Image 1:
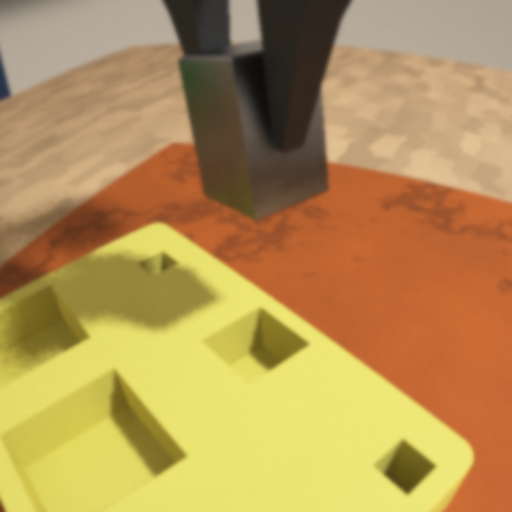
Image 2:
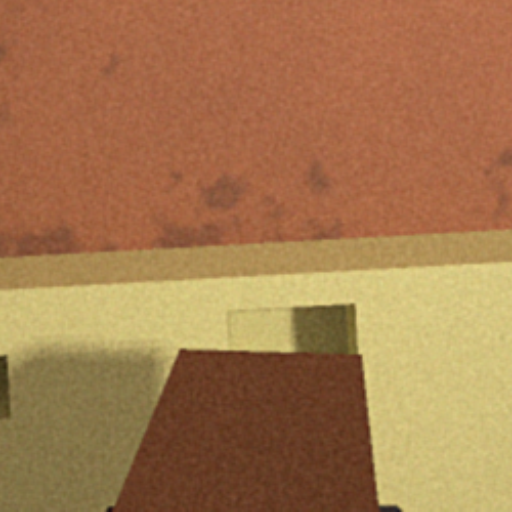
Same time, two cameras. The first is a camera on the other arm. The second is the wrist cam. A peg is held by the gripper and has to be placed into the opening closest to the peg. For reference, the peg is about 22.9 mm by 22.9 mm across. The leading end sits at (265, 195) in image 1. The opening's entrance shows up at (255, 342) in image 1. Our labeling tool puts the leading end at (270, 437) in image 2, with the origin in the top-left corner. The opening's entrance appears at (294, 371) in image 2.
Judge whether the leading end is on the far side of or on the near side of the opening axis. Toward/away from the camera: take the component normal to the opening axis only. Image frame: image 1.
Far side

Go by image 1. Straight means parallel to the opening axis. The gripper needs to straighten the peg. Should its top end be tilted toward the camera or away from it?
toward

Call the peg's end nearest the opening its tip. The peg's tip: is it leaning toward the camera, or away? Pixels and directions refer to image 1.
toward

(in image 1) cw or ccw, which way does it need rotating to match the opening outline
ccw

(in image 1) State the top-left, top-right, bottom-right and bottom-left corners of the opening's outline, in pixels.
(200, 340), (260, 306), (311, 344), (249, 384)

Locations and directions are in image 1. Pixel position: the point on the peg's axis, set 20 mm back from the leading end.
(255, 121)

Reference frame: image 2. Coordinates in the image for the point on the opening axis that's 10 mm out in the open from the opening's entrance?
(297, 397)

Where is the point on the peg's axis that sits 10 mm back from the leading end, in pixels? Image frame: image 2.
(265, 483)

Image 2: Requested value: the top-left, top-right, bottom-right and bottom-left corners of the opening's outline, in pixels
(226, 310), (355, 303), (362, 431), (233, 438)

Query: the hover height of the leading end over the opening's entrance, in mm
42

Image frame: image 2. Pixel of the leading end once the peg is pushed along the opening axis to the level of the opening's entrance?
(265, 314)

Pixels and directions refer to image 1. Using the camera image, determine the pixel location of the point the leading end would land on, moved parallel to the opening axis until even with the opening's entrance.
(271, 318)

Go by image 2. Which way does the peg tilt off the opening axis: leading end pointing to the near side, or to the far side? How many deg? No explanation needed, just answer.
1° to the near side
